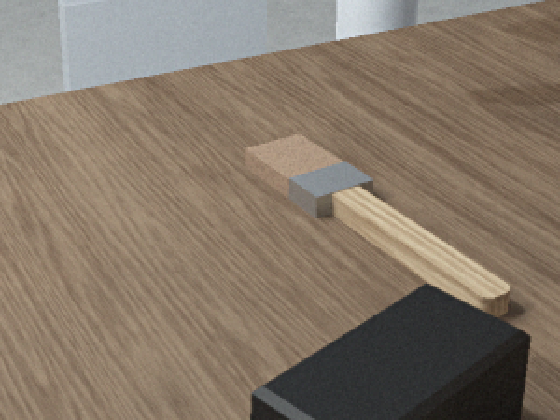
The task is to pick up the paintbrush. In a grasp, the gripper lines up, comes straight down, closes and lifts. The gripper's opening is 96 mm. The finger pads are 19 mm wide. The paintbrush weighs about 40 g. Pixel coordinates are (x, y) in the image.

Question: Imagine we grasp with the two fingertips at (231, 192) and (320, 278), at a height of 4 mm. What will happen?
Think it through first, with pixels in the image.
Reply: Way in: clear.
Between the pads: nothing. They close 18 mm to the side of it.
Answer: The fingers miss it, and close on air.
